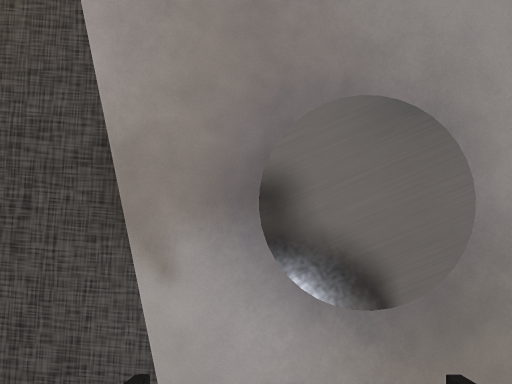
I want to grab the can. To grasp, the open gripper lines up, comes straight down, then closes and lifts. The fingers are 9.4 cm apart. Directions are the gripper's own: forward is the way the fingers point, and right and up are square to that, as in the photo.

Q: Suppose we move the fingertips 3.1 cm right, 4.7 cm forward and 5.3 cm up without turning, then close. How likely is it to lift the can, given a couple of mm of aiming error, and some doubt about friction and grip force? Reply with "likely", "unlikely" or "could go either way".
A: likely

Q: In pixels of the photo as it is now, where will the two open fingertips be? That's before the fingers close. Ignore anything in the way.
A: (250, 208) and (470, 207)

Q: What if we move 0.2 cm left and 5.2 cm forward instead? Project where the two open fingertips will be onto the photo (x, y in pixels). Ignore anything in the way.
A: (177, 328) and (390, 328)

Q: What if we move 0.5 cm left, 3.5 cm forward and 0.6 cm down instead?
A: (160, 356) and (394, 356)

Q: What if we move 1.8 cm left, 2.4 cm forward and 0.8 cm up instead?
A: (119, 332) and (368, 332)

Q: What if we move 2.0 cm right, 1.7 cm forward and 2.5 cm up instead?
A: (218, 292) and (482, 291)

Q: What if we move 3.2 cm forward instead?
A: (172, 344) and (410, 344)

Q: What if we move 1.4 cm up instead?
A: (149, 339) and (445, 339)

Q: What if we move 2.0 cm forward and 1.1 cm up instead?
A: (165, 326) and (421, 326)
